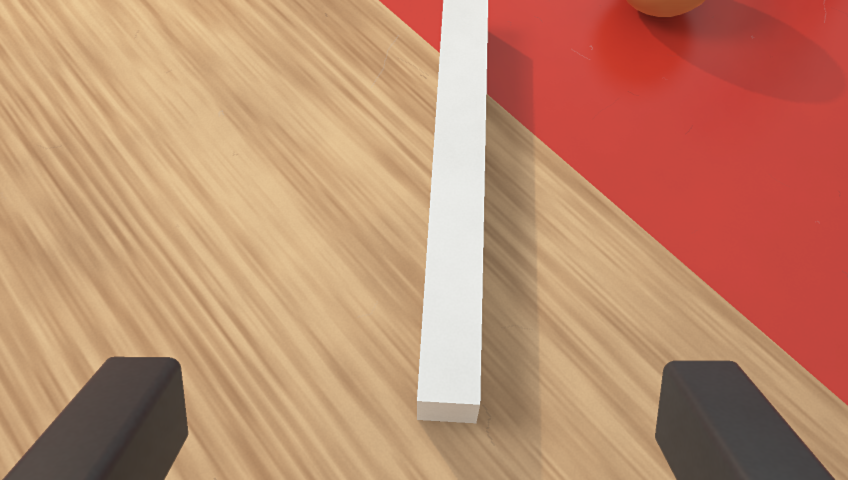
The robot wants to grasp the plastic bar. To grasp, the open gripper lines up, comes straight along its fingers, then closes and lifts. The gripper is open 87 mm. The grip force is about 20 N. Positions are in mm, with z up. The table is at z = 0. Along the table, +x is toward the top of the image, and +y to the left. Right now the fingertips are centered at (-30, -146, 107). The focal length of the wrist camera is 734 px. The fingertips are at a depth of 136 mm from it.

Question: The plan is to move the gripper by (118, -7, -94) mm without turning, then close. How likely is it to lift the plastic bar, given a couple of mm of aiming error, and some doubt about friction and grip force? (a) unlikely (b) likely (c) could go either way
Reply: b
